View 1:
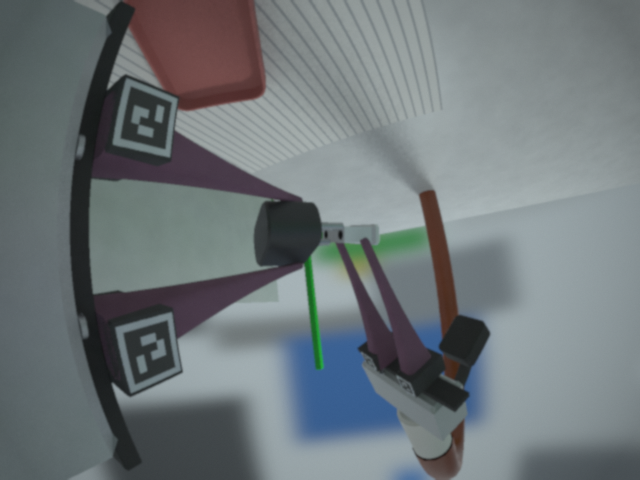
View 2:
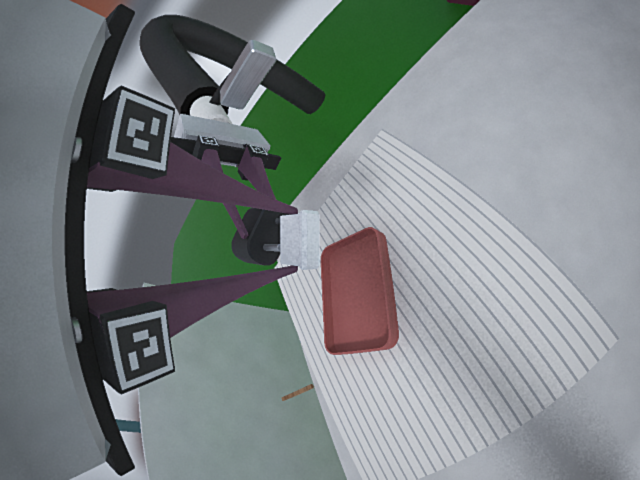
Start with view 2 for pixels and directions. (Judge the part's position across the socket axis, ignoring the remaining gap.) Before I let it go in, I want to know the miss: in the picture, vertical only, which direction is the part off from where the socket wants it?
Up
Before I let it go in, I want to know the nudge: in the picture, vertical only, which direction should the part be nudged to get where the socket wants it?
Down
